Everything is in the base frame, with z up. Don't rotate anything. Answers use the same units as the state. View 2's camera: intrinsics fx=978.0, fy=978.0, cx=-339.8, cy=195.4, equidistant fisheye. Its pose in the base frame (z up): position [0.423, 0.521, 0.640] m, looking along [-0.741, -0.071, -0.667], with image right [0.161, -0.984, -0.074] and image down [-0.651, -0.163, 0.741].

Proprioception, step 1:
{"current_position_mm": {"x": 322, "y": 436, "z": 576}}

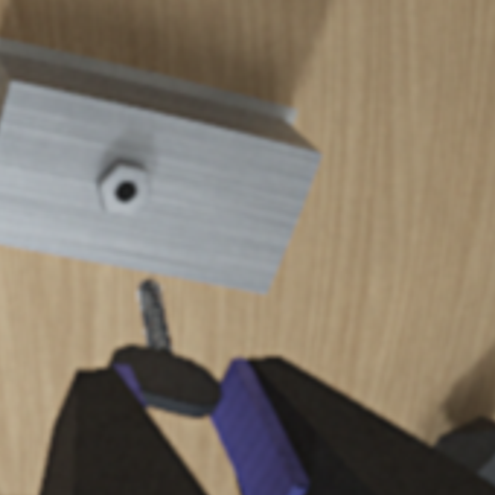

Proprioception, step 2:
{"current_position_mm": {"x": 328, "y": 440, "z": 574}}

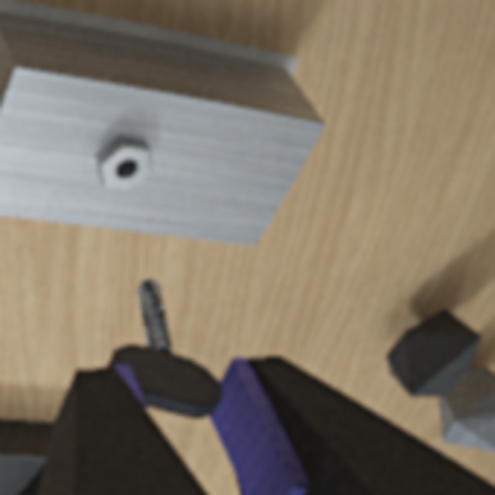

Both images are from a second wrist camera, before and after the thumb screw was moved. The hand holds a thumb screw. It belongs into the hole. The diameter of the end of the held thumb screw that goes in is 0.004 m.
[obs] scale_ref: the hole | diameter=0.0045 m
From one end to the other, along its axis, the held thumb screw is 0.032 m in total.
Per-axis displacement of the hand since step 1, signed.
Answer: {"x": 6, "y": 4, "z": -2}
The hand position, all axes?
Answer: {"x": 328, "y": 440, "z": 574}
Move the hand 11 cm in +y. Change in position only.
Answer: {"x": 0, "y": 110, "z": 0}
